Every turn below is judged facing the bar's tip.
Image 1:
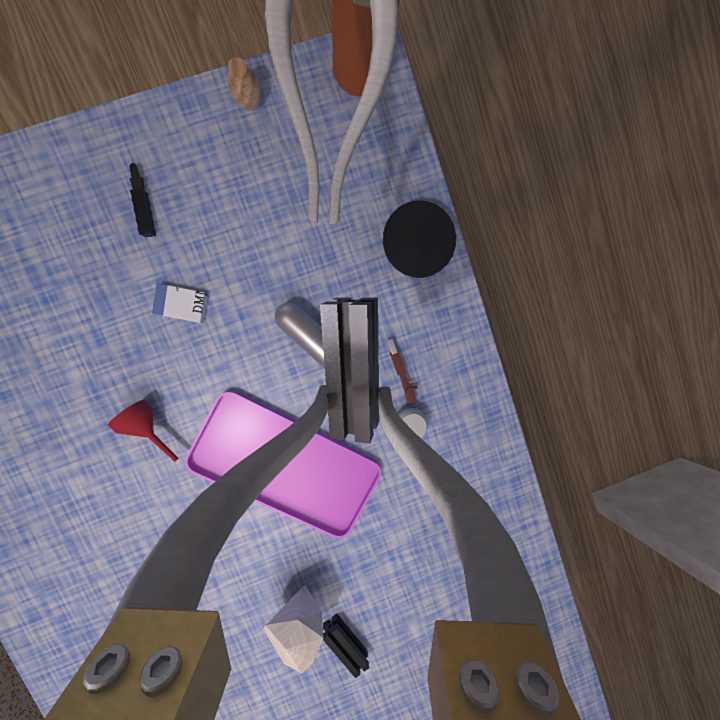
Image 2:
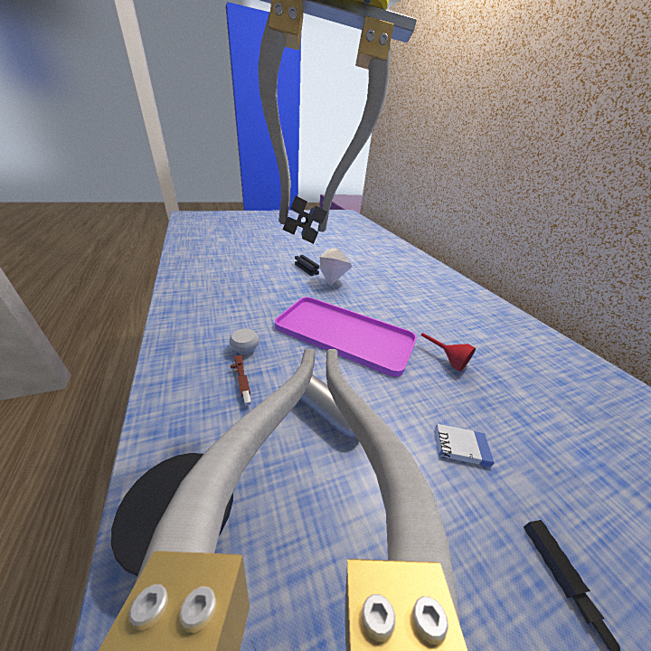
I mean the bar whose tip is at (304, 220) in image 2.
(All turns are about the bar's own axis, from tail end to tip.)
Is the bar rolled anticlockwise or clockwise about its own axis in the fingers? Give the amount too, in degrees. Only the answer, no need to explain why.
Clockwise, 14 degrees
